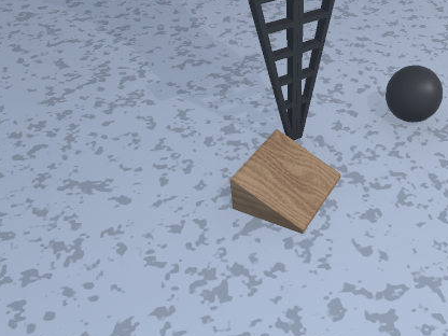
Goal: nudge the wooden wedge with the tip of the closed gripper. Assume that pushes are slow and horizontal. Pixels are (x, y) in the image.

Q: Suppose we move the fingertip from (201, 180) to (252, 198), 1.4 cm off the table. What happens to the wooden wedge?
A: It slides, and turns counterclockwise by about 25° (seen from above).
